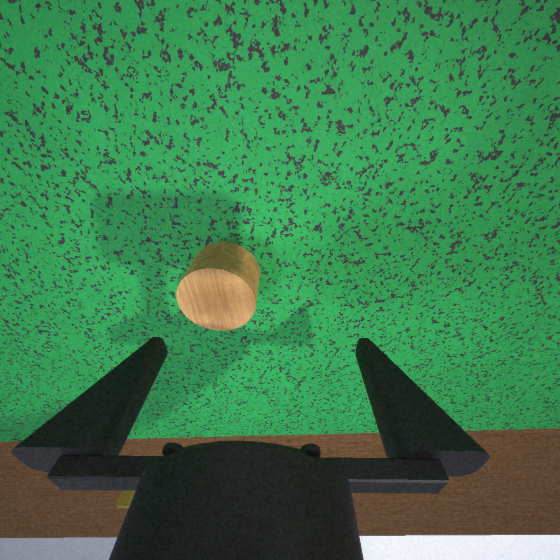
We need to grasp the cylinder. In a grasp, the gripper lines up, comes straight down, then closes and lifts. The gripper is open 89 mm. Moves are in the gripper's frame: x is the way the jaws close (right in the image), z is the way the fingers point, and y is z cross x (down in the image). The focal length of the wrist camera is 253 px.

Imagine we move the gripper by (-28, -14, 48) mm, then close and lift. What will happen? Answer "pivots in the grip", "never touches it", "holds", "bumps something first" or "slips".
holds

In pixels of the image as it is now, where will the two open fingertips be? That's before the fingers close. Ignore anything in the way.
(143, 267) and (293, 268)
